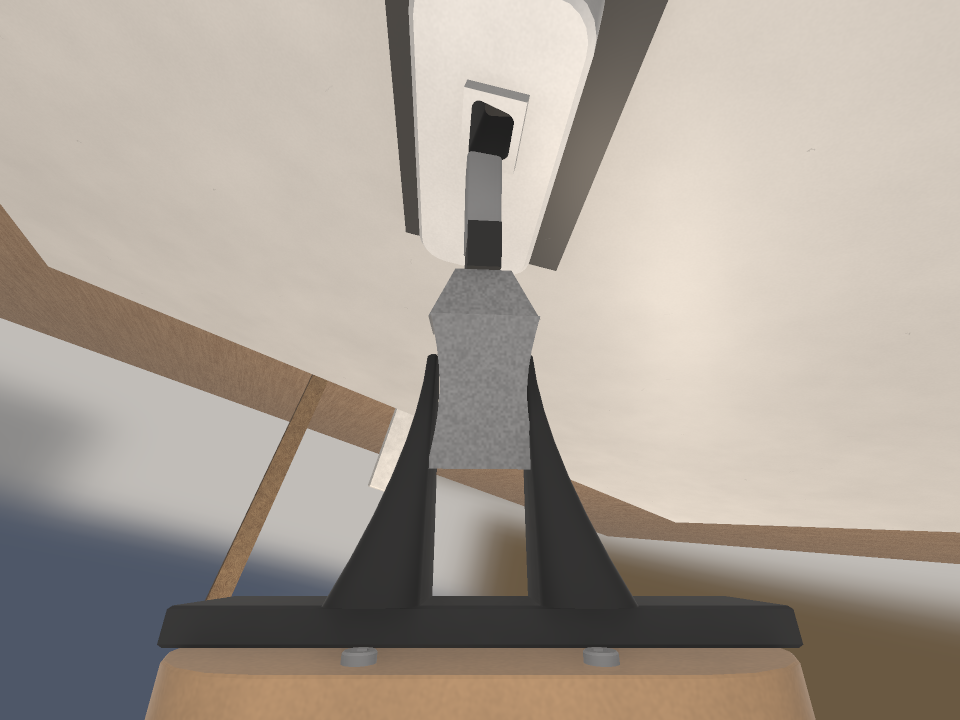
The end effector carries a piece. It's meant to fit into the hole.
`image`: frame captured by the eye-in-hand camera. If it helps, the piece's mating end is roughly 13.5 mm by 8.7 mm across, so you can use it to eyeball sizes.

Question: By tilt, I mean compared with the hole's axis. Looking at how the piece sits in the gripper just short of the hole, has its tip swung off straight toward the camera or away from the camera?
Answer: Its tip has swung 18° toward the camera.
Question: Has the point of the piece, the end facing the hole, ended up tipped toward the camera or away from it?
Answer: Toward the camera
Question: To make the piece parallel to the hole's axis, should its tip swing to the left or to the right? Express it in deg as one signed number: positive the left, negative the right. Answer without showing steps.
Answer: -17
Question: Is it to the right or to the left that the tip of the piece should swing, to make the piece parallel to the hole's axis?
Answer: right
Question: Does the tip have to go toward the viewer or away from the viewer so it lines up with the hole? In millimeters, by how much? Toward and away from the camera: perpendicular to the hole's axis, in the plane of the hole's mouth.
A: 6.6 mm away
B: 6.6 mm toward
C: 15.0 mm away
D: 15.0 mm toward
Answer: B
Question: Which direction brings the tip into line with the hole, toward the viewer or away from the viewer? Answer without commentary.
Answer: toward
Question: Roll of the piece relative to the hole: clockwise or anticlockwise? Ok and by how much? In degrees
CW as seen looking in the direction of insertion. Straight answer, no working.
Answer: 1 degree clockwise
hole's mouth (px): (490, 134)
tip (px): (483, 166)
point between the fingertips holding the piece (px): (480, 359)
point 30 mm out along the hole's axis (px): (458, 222)
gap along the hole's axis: 3.5 mm
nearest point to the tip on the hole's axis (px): (487, 143)
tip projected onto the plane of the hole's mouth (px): (486, 158)
